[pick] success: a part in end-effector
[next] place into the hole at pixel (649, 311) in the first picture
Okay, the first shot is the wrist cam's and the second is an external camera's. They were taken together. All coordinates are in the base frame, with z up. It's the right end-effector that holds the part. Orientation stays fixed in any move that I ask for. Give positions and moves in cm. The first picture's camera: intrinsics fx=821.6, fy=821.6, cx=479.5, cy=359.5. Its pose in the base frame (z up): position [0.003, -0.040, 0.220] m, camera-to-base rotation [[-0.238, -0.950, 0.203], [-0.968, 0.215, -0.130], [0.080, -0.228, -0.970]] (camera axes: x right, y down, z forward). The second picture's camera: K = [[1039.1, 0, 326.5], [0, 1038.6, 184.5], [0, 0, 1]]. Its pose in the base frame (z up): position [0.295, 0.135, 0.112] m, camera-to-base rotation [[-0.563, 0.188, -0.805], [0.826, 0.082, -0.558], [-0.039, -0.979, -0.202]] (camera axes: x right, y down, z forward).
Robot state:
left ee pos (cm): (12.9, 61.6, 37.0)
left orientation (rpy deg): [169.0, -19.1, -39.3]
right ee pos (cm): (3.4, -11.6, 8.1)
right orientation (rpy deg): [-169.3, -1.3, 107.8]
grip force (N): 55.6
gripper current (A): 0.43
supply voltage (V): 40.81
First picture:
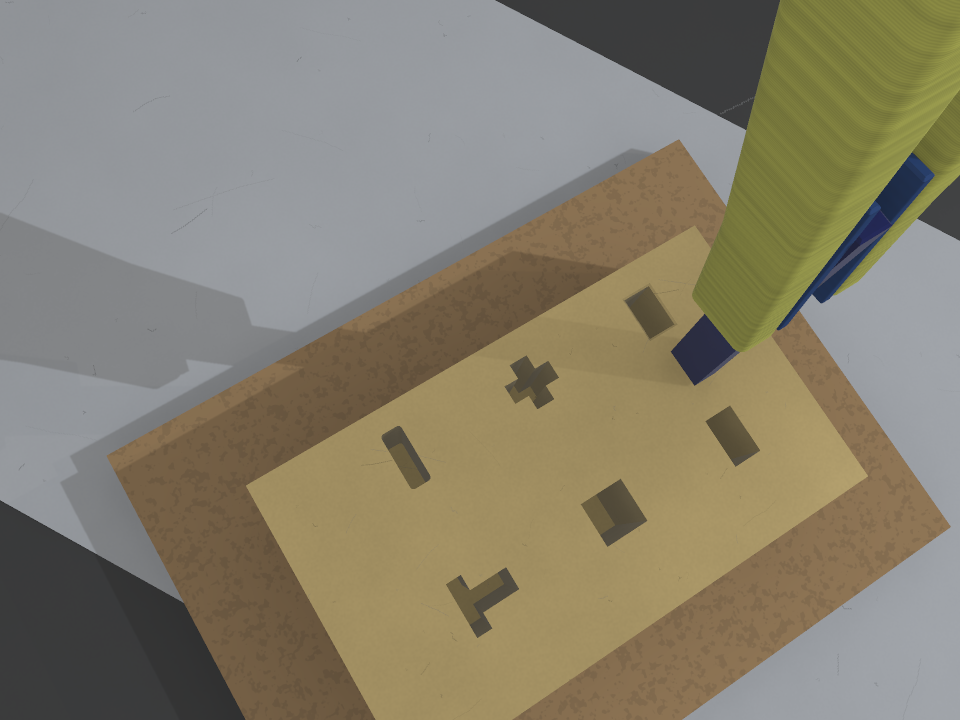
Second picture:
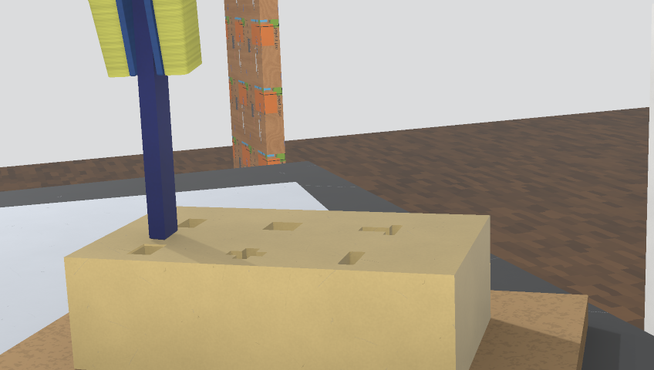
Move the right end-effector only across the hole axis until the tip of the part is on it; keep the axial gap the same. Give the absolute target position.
(5.0, -10.9, 8.1)
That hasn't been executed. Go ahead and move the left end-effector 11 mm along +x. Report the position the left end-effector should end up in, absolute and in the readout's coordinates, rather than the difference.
(14.0, 61.6, 37.0)
